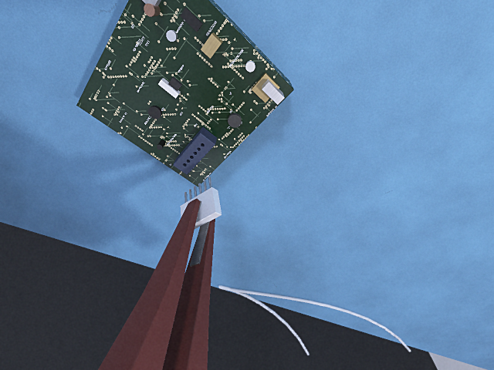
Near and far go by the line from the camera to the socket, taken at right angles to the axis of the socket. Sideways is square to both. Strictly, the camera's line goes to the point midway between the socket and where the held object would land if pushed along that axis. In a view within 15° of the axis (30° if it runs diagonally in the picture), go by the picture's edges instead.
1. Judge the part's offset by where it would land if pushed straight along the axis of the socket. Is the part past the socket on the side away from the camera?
Yes
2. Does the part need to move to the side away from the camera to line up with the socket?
No
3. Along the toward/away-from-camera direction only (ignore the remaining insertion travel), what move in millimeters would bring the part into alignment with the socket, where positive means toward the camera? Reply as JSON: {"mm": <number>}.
{"mm": 7}
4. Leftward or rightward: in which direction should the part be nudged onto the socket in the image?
Leftward
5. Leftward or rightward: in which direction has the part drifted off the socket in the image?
Rightward
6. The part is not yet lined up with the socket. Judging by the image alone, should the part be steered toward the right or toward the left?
Toward the left
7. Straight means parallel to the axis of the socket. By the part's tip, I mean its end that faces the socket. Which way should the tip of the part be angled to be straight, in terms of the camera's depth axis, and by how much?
Away from the camera, 14°
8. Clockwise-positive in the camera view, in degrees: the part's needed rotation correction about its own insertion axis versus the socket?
-12°
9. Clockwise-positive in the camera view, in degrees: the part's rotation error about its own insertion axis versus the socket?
12°
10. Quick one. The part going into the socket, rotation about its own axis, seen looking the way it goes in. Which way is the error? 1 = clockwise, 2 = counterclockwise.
1
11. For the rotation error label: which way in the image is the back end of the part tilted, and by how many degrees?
Right, 19°
